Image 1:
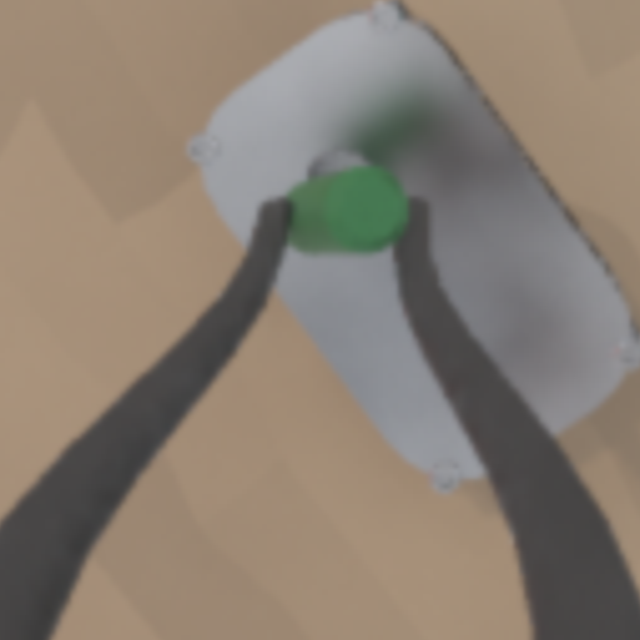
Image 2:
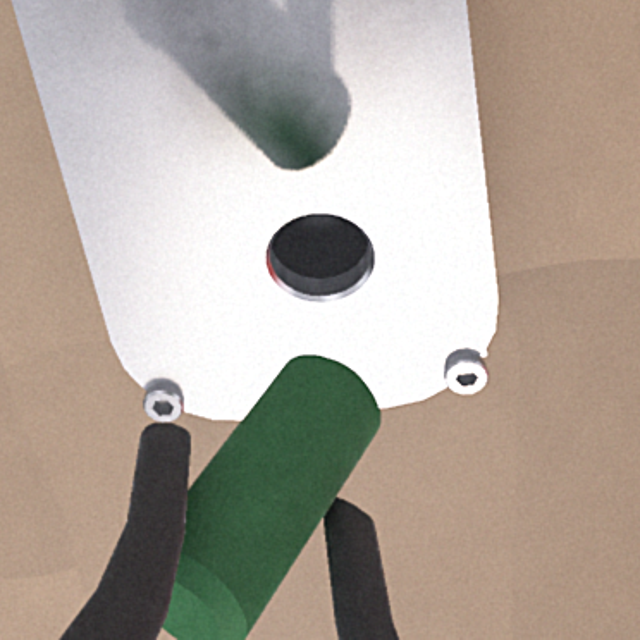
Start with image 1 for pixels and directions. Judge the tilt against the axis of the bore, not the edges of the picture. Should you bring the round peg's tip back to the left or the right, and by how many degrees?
The right, 23°

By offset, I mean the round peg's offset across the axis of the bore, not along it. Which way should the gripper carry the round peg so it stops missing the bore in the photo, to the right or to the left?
It should carry it to the right.

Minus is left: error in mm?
-1.7 mm

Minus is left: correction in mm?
1.7 mm

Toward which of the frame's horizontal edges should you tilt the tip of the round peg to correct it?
Toward the top edge

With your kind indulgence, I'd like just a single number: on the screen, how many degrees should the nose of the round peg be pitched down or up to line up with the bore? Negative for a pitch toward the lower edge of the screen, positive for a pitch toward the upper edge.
+15°
